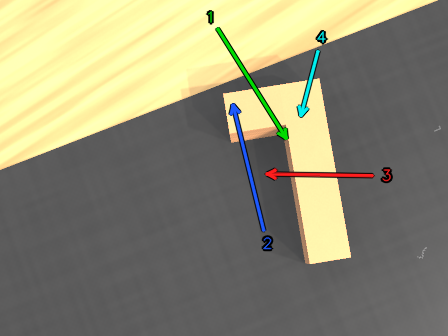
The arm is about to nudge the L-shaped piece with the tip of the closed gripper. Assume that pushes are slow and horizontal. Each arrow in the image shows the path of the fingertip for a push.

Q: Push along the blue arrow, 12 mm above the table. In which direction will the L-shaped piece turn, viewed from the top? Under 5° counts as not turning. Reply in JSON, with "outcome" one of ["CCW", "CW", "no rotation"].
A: {"outcome": "CW"}
